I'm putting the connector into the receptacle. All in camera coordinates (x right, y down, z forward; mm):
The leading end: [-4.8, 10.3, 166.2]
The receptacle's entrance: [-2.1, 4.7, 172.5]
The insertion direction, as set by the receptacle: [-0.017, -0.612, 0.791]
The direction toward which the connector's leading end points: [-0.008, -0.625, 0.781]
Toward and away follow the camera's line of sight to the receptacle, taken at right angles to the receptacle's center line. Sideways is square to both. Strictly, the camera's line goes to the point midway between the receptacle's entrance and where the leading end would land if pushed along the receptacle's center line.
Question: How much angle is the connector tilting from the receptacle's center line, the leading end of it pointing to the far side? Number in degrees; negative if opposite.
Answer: -1
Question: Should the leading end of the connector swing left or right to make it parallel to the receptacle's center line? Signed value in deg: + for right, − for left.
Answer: 0
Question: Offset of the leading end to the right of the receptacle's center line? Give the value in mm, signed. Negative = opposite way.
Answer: -3
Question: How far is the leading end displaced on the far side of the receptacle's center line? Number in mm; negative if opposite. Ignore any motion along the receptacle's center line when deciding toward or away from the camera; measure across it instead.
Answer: 1
